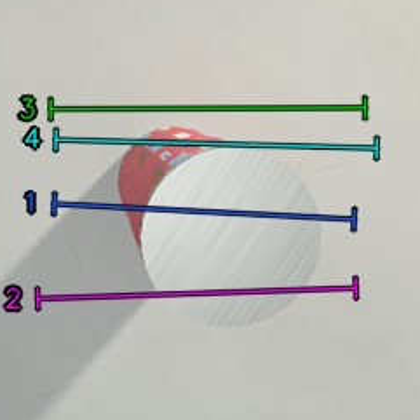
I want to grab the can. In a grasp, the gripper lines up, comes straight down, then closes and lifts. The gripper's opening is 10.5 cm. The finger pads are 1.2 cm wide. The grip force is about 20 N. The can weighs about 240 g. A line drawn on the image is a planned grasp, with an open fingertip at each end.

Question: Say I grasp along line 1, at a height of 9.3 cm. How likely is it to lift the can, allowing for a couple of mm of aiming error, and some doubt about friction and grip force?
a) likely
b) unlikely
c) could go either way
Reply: a
